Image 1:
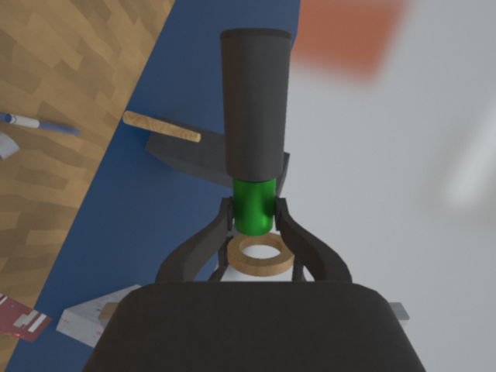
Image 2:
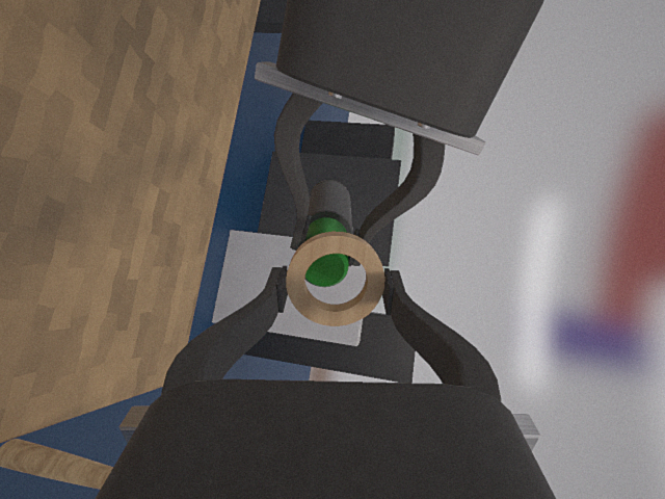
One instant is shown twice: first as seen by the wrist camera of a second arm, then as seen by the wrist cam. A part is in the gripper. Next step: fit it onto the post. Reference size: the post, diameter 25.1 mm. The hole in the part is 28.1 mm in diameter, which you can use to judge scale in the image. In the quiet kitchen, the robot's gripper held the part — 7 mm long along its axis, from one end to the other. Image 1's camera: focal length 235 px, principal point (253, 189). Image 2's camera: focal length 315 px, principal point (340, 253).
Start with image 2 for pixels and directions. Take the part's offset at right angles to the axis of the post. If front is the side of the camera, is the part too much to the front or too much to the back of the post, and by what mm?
Too much to the front, 3.3 mm.
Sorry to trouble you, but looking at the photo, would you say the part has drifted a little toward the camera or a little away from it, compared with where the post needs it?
toward
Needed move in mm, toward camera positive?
-3.3 mm
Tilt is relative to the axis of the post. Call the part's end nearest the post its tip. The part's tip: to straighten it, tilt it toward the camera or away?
Toward, by 10°.
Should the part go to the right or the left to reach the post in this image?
The left
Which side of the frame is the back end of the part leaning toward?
Right
